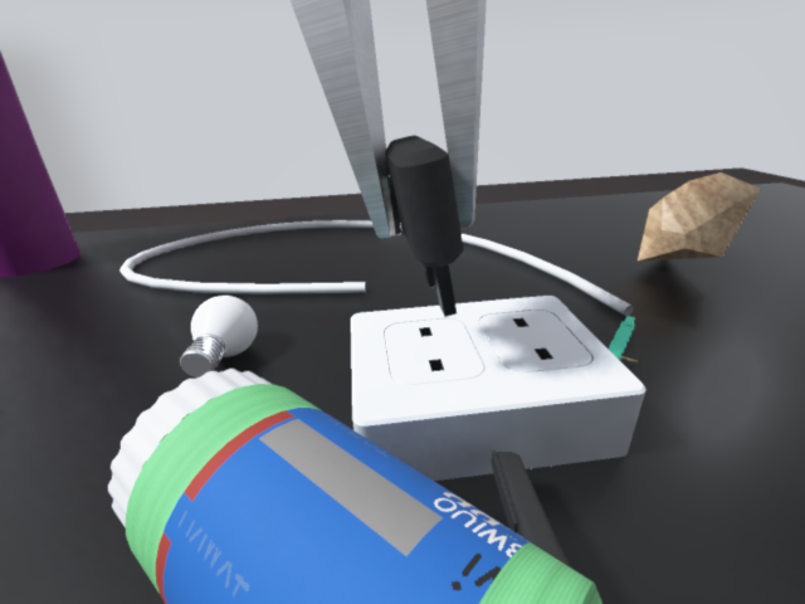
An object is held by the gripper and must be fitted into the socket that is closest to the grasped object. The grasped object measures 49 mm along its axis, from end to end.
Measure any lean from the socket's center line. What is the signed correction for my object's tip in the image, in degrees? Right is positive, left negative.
-9.8°
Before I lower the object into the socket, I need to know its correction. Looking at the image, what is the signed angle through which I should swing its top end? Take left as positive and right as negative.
-9.8°
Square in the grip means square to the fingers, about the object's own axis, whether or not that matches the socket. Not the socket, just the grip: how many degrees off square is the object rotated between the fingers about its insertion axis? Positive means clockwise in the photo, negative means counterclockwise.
-20.2°
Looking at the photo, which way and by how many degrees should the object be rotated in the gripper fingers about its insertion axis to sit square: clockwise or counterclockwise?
clockwise, 20.2°
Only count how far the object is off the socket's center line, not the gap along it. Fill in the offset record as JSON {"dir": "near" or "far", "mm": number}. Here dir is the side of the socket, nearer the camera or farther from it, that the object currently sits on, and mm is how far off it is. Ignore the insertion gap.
{"dir": "near", "mm": 4.2}
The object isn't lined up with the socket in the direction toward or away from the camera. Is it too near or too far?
Too near
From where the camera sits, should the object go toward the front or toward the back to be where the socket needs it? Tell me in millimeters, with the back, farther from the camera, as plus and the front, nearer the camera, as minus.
+4.2 mm
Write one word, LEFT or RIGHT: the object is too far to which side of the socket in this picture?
RIGHT
